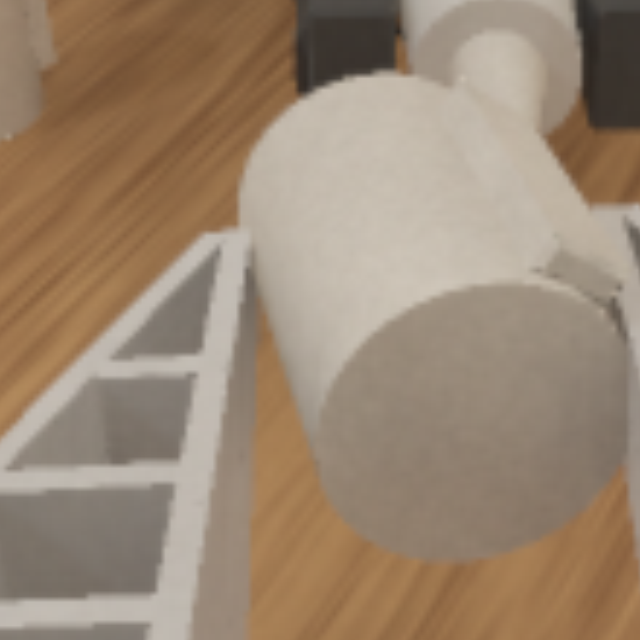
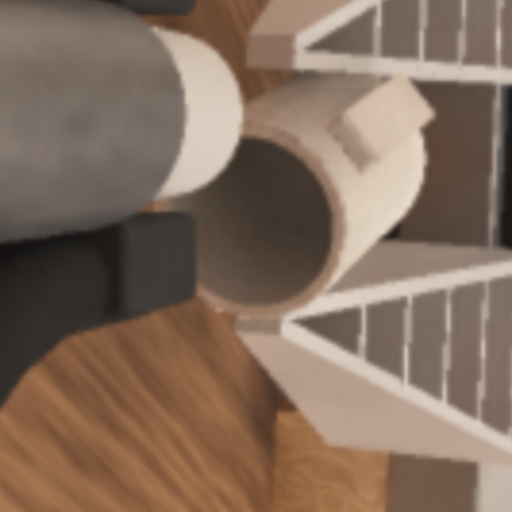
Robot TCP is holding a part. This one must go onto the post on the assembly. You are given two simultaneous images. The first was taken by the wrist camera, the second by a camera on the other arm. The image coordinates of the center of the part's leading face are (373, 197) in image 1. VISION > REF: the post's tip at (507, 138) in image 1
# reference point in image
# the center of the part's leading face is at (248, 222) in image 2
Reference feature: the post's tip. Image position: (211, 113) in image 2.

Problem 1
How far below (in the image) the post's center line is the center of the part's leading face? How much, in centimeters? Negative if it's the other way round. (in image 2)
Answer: 0.98

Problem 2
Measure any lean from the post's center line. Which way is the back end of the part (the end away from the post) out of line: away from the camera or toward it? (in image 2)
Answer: Toward it

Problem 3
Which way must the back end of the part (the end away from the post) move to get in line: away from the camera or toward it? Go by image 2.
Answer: Away from the camera

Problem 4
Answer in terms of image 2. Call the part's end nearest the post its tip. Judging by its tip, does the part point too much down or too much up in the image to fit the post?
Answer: down
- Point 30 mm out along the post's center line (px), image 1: (545, 372)
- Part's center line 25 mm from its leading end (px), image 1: (466, 399)
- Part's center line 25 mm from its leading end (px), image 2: (329, 160)
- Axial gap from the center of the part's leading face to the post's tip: 0.90 cm
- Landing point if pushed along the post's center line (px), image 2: (215, 227)
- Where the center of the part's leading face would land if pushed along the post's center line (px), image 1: (371, 137)
